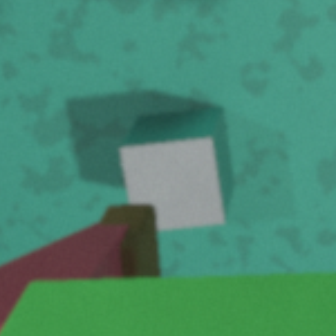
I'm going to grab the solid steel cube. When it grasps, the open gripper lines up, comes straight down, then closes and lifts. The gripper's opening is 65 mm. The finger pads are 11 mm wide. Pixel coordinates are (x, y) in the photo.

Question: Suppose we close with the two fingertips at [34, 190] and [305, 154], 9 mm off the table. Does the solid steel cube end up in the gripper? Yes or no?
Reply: Yes
